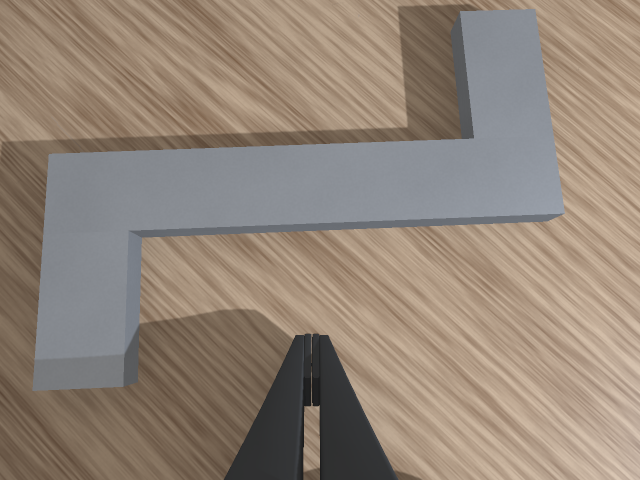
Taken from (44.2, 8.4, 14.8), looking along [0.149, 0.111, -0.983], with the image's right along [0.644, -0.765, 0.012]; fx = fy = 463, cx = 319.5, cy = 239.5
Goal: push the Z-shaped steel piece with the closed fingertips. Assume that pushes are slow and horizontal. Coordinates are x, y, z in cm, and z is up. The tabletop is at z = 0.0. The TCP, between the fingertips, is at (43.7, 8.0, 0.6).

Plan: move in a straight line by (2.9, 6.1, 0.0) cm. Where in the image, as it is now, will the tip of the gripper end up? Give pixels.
(226, 153)

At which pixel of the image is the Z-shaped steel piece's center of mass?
(305, 188)

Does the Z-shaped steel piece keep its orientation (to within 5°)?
No
